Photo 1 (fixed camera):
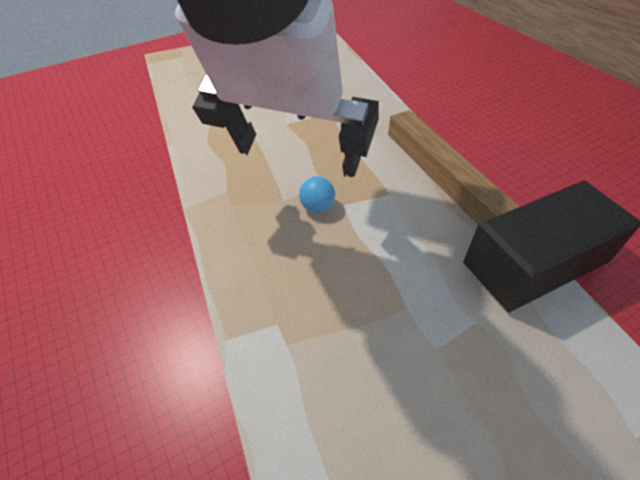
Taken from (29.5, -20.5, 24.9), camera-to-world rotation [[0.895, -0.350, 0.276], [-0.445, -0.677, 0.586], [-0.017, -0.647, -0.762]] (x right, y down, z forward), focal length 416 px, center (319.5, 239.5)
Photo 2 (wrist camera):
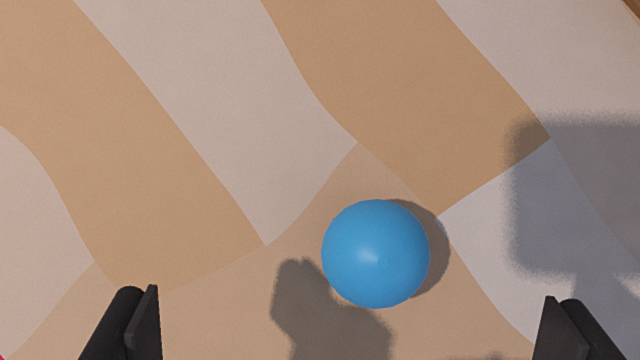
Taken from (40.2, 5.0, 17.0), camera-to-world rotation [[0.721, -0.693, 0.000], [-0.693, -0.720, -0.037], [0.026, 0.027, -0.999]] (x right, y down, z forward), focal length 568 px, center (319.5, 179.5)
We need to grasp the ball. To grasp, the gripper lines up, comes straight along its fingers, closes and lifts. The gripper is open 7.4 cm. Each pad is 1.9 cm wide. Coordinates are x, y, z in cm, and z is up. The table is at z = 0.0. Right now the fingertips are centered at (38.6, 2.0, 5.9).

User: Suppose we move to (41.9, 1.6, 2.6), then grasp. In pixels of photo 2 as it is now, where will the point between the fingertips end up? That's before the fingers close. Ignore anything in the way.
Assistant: (444, 216)

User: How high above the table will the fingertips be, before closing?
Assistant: 2.6 cm

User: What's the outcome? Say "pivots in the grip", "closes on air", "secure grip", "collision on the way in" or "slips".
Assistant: slips
